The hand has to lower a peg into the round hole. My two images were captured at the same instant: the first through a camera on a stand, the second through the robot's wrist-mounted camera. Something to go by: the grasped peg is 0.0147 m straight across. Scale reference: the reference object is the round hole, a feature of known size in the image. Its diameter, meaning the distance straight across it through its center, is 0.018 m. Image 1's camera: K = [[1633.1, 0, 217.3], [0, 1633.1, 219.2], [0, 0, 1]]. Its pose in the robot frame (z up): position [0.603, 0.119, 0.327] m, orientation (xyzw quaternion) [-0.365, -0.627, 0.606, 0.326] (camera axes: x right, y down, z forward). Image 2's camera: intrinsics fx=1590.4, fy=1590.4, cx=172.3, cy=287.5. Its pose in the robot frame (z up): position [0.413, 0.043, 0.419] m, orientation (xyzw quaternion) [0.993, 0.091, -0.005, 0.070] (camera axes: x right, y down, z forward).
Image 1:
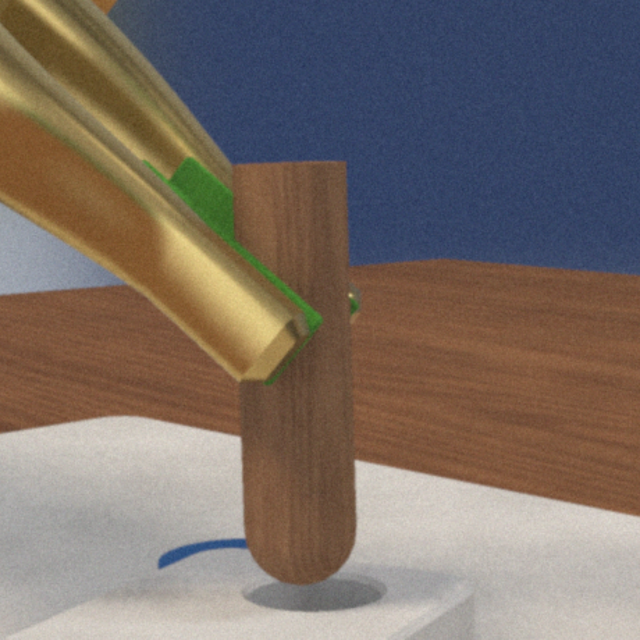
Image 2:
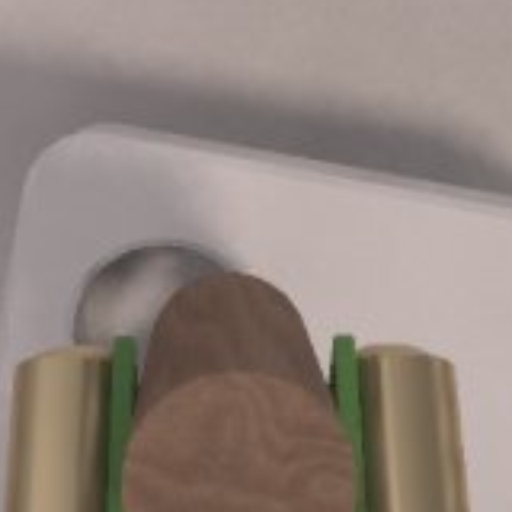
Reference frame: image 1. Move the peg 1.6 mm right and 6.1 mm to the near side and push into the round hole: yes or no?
No. That move goes the wrong way. Shift the peg 1.6 mm right and 6.1 mm to the far side. Then guide it straight in.
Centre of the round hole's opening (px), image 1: (314, 590)
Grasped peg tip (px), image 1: (302, 582)
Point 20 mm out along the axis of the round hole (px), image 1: (309, 442)
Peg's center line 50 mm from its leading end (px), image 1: (290, 199)
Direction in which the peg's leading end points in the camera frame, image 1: [0.03, 1.00, 0.05]
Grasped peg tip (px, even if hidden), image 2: (228, 338)
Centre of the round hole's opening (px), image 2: (163, 337)
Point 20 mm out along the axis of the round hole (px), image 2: (156, 376)
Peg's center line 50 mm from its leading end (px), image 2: (237, 468)
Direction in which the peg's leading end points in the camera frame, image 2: [0.02, -0.14, 0.99]
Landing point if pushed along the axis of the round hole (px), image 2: (227, 333)
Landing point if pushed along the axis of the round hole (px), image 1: (302, 603)
